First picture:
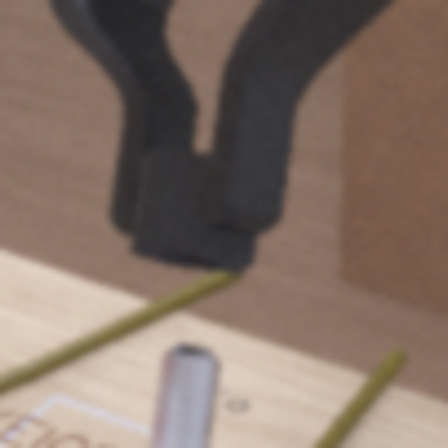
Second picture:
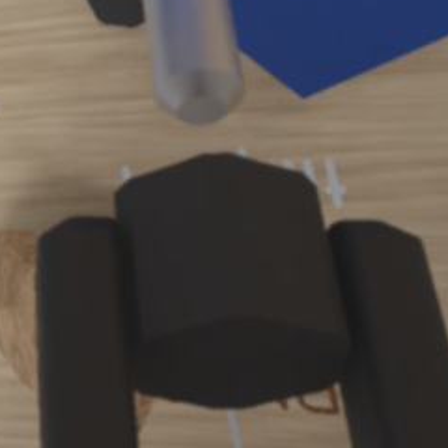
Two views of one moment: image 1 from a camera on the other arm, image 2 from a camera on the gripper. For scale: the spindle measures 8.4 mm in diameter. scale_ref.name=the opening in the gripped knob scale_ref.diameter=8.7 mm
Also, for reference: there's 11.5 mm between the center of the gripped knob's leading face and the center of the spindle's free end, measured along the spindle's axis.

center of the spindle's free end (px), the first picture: (193, 346)
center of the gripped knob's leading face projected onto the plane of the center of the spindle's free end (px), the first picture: (179, 342)
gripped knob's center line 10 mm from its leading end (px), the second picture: (228, 321)
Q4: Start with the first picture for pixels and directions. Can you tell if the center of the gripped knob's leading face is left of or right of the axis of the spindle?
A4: left
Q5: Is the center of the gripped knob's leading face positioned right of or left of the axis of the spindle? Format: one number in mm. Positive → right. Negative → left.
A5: -2
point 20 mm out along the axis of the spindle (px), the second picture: (233, 320)
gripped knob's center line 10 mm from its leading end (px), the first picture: (201, 190)
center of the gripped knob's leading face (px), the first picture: (191, 260)
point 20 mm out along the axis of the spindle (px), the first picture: (213, 206)
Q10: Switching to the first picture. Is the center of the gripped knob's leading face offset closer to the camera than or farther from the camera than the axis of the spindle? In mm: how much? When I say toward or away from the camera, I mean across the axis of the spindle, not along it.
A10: closer, 3 mm
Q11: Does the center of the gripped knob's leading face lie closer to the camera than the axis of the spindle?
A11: yes
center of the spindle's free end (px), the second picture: (202, 111)
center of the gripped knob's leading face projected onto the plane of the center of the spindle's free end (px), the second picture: (194, 92)
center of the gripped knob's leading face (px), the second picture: (211, 206)
